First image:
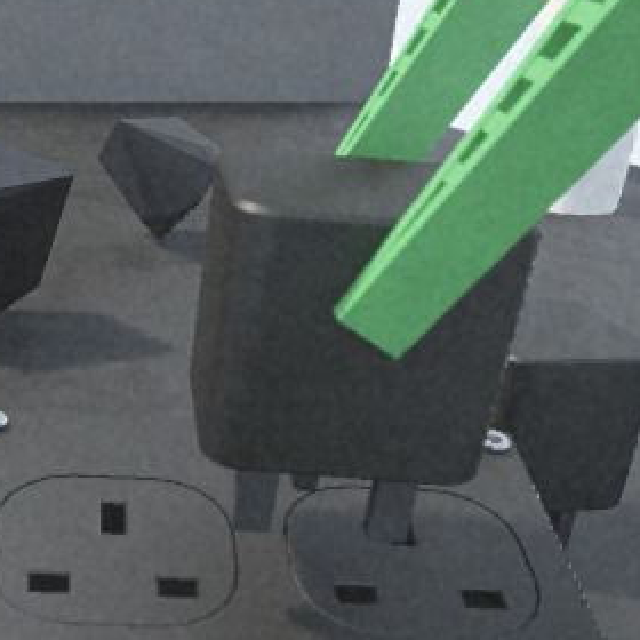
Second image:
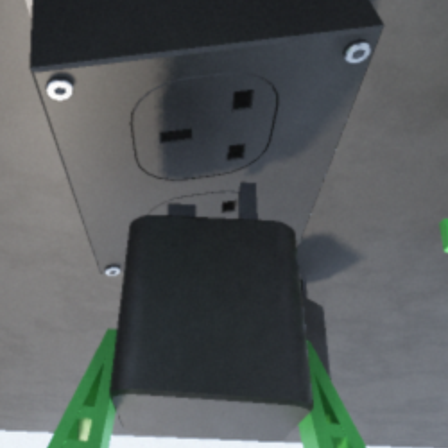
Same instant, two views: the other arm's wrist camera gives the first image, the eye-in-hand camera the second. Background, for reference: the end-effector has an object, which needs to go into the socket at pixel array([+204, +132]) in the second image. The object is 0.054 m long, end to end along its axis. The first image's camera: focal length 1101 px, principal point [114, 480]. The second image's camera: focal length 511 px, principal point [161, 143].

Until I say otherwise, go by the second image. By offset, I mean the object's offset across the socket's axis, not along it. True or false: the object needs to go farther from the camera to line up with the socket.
False

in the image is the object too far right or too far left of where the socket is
too far left

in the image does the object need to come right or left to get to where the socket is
right

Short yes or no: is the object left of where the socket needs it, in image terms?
Yes

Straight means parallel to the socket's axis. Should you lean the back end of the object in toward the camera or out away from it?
away

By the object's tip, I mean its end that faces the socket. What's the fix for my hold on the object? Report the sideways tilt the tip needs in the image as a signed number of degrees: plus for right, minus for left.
-11°

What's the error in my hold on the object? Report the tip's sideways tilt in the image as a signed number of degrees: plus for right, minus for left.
11°
